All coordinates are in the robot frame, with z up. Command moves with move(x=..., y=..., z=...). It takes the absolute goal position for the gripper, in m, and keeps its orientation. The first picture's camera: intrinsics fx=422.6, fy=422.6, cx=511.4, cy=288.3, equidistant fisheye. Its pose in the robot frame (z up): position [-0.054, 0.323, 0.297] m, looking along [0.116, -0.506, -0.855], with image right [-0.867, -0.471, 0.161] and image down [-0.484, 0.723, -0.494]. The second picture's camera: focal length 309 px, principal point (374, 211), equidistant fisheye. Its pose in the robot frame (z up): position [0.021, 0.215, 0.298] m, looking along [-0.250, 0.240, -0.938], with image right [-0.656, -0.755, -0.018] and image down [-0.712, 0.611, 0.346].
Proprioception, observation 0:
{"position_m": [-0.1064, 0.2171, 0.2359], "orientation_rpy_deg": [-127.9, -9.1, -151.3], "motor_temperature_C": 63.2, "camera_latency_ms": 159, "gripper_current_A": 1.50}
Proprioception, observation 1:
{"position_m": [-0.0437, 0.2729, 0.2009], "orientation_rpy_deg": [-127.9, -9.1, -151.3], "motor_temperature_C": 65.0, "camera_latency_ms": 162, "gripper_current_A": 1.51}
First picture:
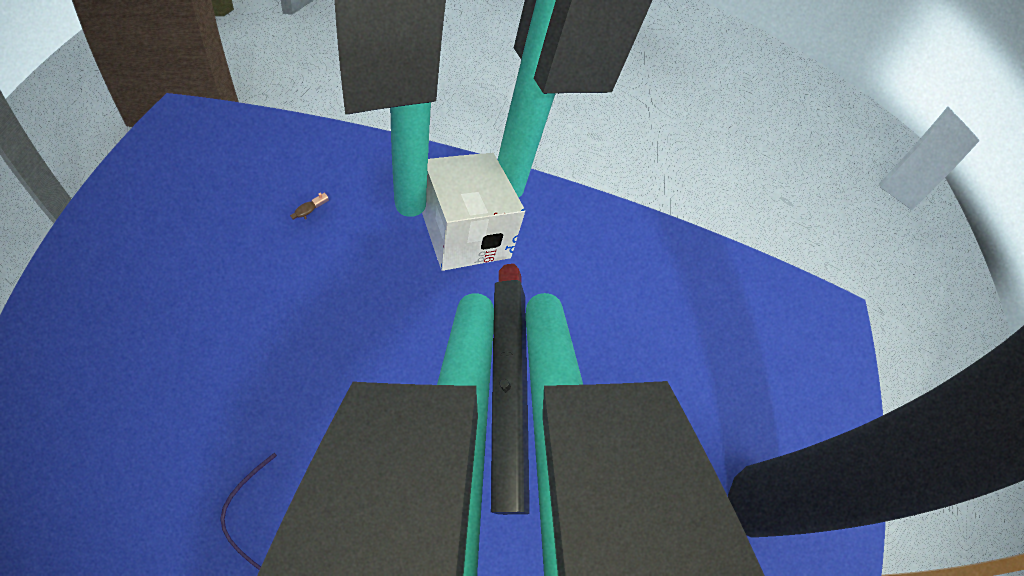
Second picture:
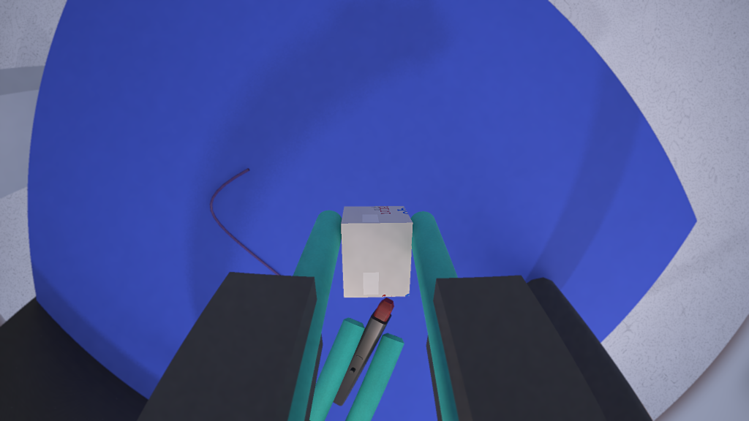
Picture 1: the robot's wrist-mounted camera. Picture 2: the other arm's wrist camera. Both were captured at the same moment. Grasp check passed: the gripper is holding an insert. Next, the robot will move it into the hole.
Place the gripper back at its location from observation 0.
move(x=-0.1064, y=0.2171, z=0.2359)

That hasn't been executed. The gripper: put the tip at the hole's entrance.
move(x=-0.0352, y=0.2685, z=0.2016)

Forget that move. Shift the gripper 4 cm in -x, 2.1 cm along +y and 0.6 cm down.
move(x=-0.0837, y=0.2939, z=0.1949)
